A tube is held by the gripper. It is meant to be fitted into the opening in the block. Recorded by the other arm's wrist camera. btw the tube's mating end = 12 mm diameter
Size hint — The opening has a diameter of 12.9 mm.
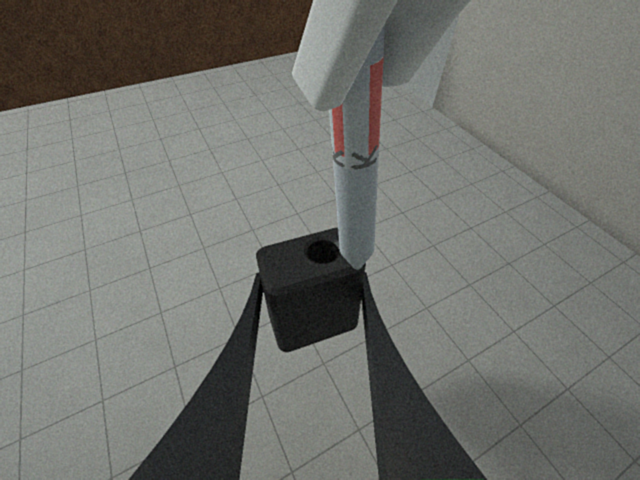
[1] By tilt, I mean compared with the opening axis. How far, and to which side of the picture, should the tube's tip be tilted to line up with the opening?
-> 4° to the left

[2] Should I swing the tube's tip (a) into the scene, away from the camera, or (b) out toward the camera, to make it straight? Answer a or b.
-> b

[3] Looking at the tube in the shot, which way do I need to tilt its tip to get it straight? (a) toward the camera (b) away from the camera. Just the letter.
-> a

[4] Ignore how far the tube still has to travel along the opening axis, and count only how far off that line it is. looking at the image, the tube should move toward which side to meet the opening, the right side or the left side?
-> the left side

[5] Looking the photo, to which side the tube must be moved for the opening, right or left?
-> Left

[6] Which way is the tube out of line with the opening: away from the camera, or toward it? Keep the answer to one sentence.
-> It is out of line toward the camera.

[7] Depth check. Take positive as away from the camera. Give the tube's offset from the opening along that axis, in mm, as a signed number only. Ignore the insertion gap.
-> -9.7
